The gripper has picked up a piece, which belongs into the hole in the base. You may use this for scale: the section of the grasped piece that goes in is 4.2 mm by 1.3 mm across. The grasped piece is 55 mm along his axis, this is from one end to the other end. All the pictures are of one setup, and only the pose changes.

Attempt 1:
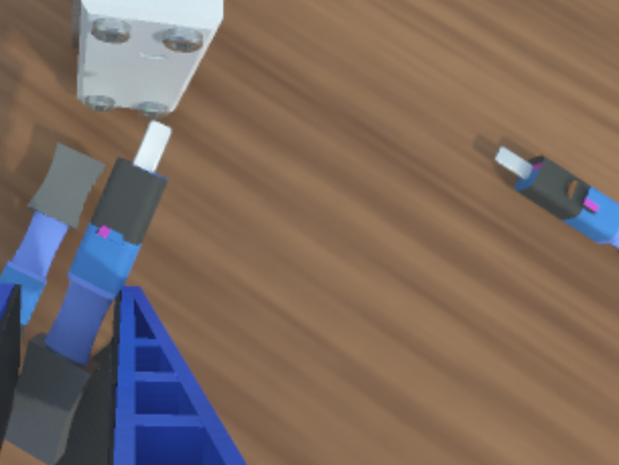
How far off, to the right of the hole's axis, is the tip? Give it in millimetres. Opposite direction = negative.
3
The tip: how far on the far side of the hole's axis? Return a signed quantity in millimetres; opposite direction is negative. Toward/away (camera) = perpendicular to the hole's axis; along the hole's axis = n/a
-1
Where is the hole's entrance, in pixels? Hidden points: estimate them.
(153, 56)
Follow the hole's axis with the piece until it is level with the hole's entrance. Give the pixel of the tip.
(168, 55)
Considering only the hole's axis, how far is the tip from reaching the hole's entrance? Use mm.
13 mm

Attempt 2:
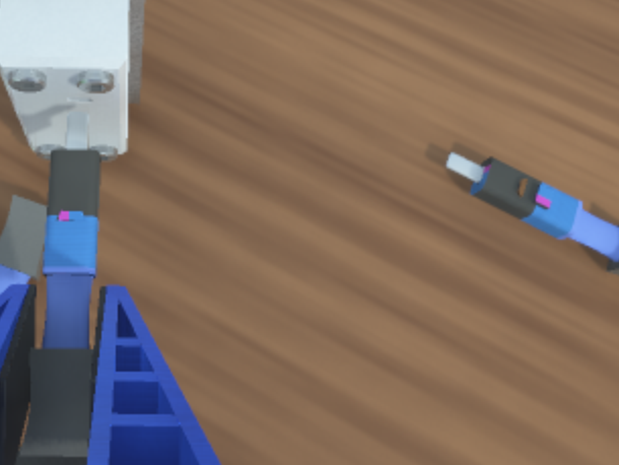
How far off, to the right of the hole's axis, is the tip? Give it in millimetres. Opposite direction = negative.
0
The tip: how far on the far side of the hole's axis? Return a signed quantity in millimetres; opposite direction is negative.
0
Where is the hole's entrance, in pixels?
(79, 100)
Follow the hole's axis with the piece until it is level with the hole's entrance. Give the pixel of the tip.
(79, 100)
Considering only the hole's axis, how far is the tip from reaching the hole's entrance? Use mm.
3 mm

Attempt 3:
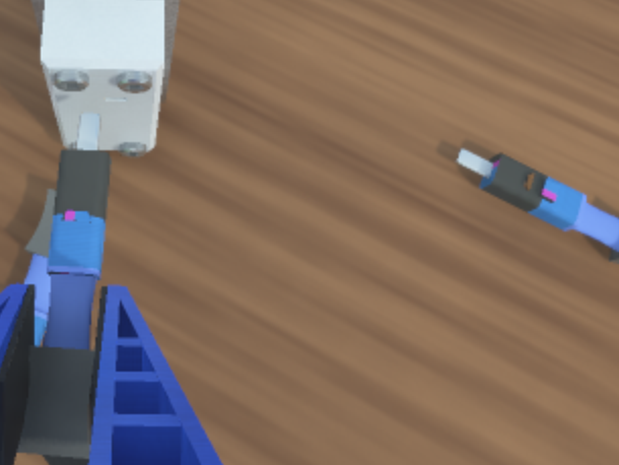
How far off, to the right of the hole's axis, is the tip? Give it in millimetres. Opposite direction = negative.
-5
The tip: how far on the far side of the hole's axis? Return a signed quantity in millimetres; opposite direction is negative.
-9
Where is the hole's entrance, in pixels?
(116, 99)
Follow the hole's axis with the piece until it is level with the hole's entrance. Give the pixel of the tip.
(92, 83)
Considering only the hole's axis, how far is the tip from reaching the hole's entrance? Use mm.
6 mm
